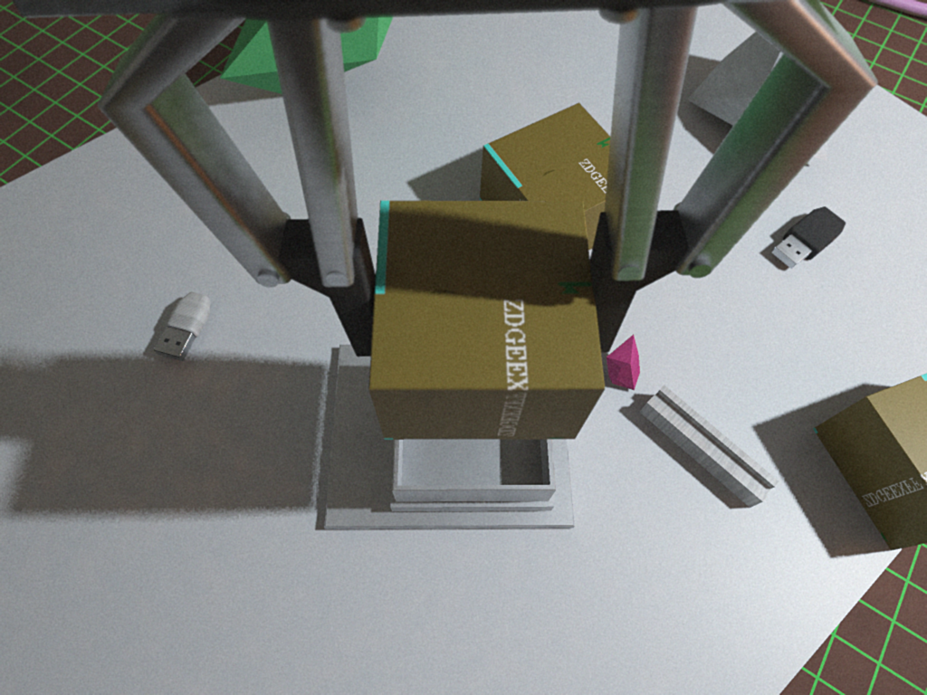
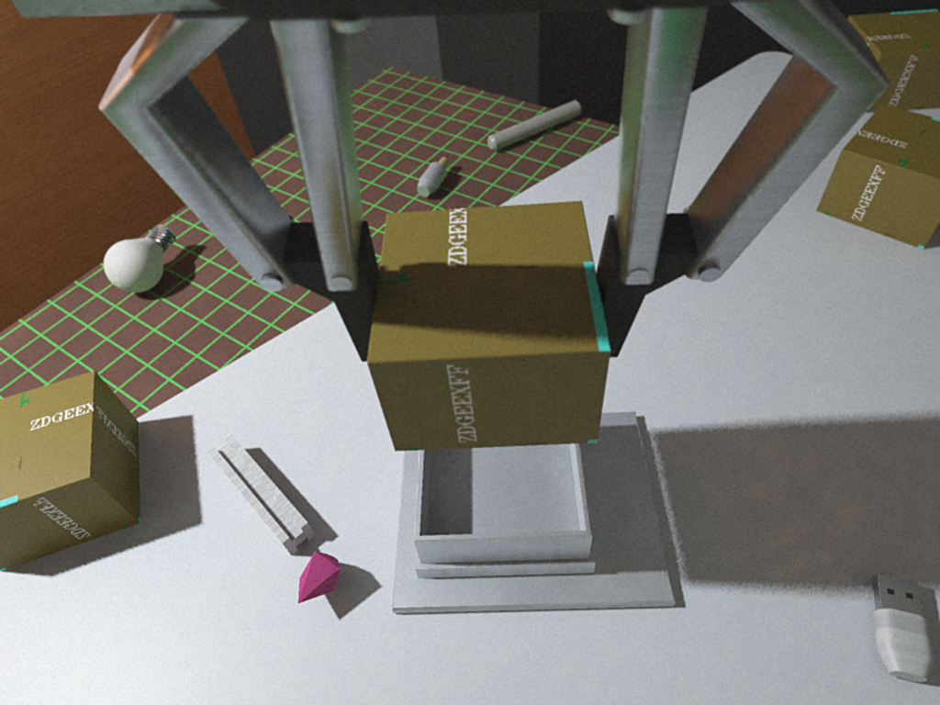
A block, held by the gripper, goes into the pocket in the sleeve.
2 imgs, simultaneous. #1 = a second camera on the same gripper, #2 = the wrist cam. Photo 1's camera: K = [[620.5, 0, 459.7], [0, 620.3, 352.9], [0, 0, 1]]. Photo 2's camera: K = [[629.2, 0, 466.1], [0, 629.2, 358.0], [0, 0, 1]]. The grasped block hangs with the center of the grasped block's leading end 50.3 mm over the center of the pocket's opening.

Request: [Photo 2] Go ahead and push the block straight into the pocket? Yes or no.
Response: Yes. It's lined up and straight, so slide it straight in.
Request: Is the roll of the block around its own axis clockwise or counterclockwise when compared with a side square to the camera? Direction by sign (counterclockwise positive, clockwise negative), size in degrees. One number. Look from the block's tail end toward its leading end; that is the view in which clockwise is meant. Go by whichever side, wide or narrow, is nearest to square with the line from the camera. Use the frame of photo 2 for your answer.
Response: -2
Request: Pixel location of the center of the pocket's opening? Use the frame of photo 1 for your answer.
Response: [472, 412]
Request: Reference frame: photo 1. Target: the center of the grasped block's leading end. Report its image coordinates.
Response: [478, 353]
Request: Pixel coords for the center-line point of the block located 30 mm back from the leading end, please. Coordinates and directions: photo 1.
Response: [483, 301]
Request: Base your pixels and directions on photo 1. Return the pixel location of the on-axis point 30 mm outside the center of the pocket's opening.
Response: [476, 380]
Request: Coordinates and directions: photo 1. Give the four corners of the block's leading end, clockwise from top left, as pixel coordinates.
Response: [392, 277], [560, 277], [575, 439], [384, 439]
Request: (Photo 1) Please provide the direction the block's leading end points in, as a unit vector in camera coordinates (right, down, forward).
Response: [-0.02, 0.43, 0.90]
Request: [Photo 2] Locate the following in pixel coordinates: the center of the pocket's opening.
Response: [499, 460]
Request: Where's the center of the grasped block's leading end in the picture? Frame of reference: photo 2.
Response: [492, 369]
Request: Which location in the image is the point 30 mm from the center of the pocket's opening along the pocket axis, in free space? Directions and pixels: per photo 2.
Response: [495, 410]
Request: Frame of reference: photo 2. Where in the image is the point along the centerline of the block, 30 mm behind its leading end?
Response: [486, 292]
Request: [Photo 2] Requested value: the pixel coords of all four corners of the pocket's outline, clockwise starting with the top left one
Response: [426, 402], [568, 395], [585, 530], [419, 535]
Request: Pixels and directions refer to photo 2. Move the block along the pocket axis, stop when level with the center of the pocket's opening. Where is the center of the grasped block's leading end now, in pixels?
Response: [499, 460]
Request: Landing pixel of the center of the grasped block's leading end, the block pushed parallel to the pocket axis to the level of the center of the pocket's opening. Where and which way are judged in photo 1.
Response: [472, 412]
